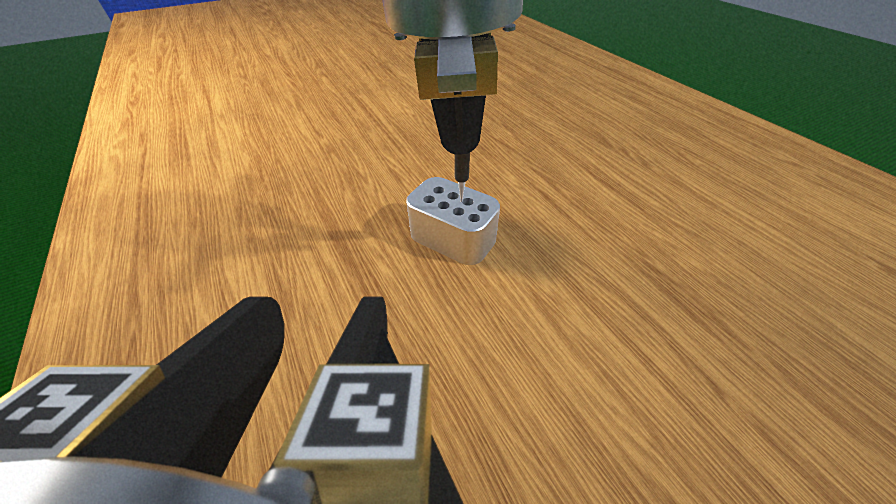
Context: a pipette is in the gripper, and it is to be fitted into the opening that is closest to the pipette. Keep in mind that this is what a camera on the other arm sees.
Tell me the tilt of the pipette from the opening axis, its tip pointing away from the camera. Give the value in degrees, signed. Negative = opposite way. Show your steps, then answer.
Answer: Tip at [461, 201]
30 mm back along its center line: [461, 174]
If it were straight, that would be at [462, 164]
The difference has a component of 8.1 px closer to the camera
At about 0.93 px/mm, that's 8.1 / 0.93 = 8.7 mm
Its rear end leans asin(8.7 / 30) = 17° that way, so its tip points farther from the camera
=> 17
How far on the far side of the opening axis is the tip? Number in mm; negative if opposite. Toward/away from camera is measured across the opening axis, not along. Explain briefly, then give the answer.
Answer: Tip at [461, 201], opening at [458, 211]
Gap along the axis ≈ 6.6 mm
Pushed straight in, it lands at [461, 208]
Its miss has a component of 2.8 px farther from the camera
Scale that way ≈ 0.93 px/mm
Offset = 2.8 / 0.93 = 3.0 mm
=> 3.0
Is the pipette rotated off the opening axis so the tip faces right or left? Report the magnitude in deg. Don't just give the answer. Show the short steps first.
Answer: Tip at [461, 201]
30 mm back along its center line: [461, 174]
If it were straight, that would be at [462, 164]
The difference has a component of 0.1 px left
At about 1.58 px/mm, that's 0.1 / 1.58 = 0.1 mm
Its rear end leans asin(0.1 / 30) = 0° that way
=> 0 degrees
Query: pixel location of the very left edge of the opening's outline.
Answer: [452, 211]
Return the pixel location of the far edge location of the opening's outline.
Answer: [458, 207]
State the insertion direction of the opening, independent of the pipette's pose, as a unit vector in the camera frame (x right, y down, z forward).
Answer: [0.01, 0.66, 0.75]
